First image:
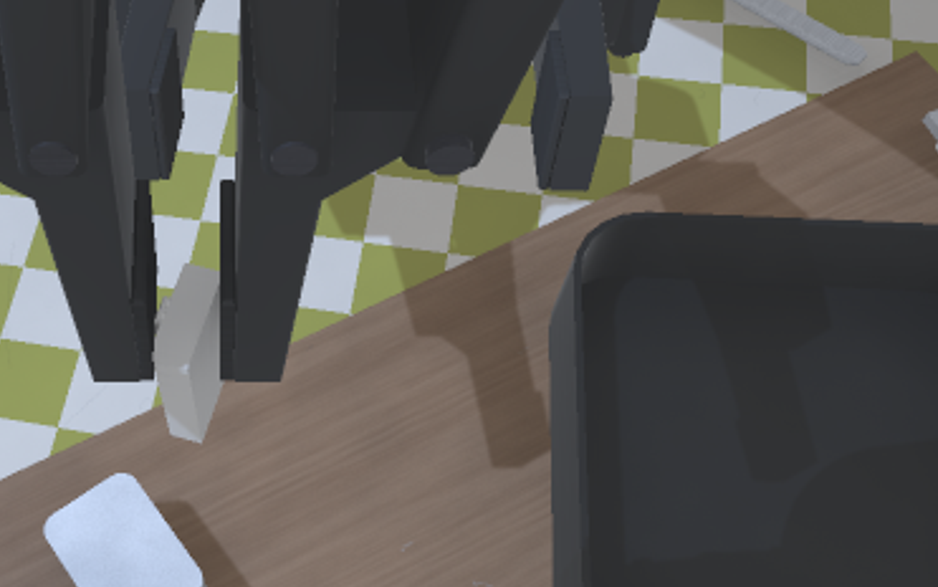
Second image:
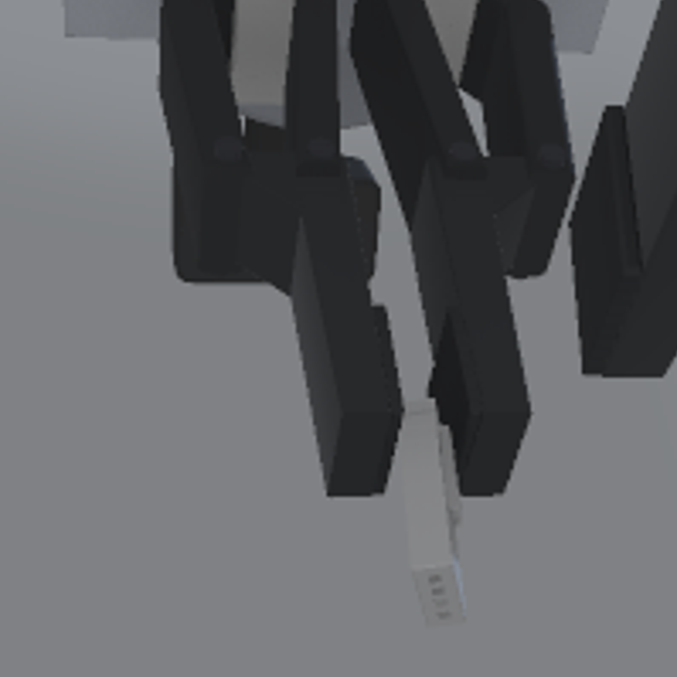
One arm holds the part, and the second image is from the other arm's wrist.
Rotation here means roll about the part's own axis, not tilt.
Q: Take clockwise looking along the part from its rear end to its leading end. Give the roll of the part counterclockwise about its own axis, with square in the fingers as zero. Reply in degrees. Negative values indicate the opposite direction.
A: -18.0

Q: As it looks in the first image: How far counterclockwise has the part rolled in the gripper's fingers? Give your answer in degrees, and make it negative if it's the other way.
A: -18.0

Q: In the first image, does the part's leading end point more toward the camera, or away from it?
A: away

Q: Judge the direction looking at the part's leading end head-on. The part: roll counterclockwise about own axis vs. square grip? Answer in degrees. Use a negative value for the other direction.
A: 18.0

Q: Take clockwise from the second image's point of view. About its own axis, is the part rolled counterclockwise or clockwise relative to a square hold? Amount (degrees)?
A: counterclockwise, 18.0°
